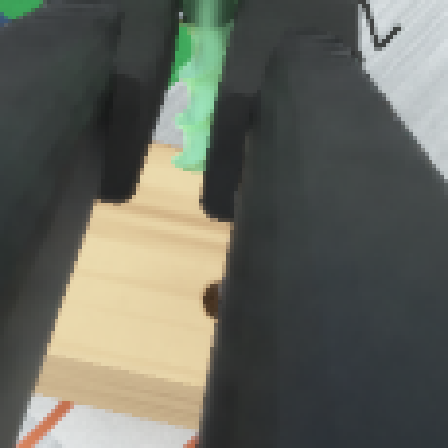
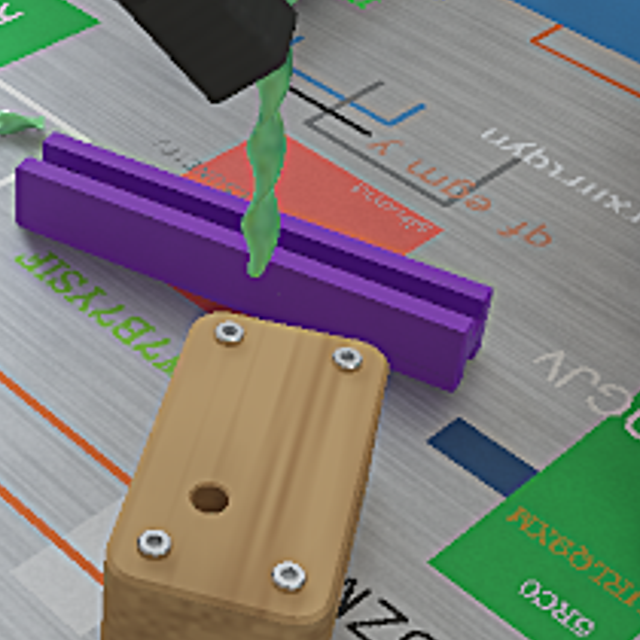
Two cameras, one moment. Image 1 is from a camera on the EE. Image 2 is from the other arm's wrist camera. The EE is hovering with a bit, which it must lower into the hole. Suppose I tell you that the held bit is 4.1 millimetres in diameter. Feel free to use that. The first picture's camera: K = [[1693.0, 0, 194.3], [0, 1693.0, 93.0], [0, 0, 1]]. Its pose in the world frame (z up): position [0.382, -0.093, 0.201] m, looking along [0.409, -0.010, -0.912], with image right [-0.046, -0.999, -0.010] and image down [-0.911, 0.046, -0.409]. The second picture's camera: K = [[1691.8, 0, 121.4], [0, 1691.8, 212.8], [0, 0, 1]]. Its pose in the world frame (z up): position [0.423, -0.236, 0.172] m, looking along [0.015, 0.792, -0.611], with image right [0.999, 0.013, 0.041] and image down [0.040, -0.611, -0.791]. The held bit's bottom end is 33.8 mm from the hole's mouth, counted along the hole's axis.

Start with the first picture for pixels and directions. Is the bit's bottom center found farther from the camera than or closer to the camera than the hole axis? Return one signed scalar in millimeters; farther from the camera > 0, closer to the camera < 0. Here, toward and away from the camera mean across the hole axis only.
2.6
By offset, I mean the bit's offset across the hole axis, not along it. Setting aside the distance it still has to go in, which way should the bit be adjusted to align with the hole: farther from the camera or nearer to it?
Nearer
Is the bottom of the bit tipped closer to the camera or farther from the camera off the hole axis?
farther
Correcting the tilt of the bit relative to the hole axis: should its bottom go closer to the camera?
yes
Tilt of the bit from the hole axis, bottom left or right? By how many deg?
left, 2.5 degrees
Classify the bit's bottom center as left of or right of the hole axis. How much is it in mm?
left, 2.9 mm
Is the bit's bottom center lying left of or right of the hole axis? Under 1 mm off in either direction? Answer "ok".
left
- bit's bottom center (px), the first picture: (193, 163)
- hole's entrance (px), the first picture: (223, 299)
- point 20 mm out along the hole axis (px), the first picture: (224, 239)
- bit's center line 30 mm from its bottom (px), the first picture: (206, 30)
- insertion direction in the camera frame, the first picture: [0.01, 0.41, 0.91]
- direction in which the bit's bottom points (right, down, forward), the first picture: [-0.03, 0.38, 0.93]
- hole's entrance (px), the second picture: (210, 497)
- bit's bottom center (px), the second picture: (257, 265)
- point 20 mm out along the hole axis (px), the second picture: (223, 375)
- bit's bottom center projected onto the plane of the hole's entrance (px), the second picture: (232, 481)
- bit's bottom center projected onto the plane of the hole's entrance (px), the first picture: (197, 277)
